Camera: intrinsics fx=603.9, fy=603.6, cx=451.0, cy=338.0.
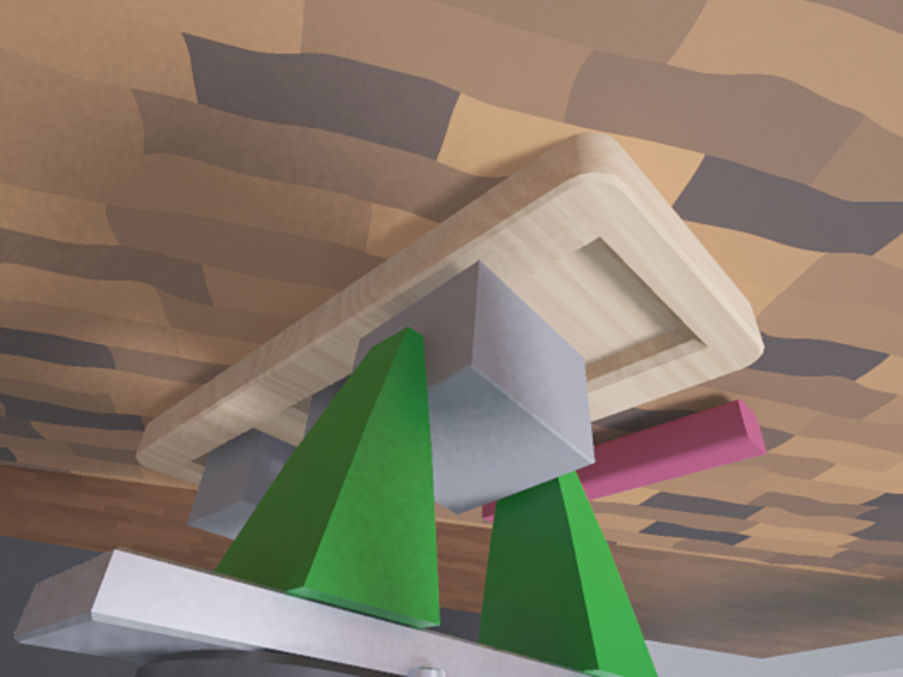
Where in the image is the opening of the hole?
(567, 339)
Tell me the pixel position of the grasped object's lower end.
(471, 347)
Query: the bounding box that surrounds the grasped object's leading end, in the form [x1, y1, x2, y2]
[362, 260, 581, 413]
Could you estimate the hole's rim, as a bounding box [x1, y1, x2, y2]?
[440, 247, 695, 404]
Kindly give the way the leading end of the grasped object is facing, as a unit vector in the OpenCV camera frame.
[0.08, -0.71, 0.70]
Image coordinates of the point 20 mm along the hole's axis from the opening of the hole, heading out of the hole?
(574, 417)
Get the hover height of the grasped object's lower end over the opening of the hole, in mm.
7.8
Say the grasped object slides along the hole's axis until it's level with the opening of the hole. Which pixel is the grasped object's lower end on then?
(472, 318)
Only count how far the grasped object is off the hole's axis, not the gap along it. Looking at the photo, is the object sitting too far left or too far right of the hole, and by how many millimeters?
Too far left, 20.8 mm
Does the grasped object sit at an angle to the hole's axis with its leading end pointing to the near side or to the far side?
Far side
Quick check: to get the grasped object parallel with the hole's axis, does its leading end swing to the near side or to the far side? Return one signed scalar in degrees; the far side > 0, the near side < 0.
-8
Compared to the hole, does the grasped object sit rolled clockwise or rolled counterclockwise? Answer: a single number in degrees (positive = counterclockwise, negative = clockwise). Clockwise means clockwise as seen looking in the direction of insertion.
0
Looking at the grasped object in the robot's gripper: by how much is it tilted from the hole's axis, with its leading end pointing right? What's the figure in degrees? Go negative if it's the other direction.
1
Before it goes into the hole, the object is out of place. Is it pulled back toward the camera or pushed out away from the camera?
Pulled back
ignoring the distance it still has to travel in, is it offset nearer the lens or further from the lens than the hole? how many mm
nearer the lens, 8.4 mm
